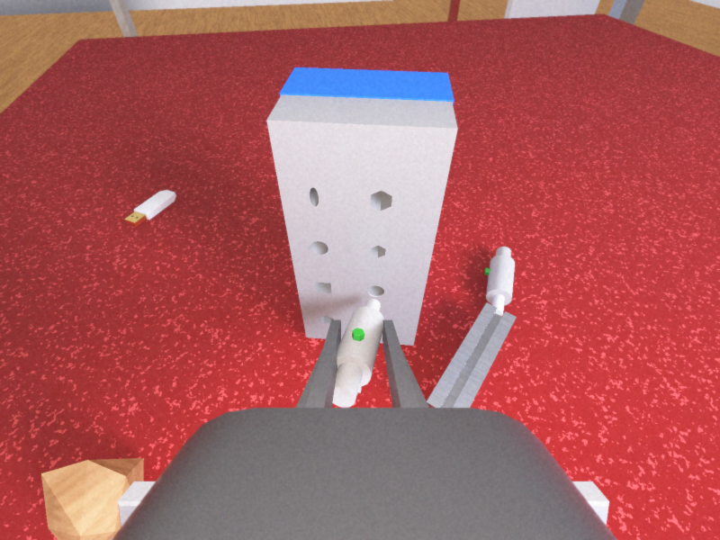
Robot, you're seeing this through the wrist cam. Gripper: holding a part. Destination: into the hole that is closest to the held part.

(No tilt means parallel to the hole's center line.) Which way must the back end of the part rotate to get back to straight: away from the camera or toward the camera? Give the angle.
Away from the camera, 16.0°
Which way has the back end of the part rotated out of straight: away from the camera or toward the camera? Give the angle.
Toward the camera, 16.0°
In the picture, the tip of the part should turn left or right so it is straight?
left
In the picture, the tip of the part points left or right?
right
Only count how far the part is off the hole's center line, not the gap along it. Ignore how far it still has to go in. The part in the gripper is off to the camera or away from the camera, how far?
Away from the camera, 2 mm.
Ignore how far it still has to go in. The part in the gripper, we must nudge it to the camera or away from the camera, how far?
To the camera, 2 mm.
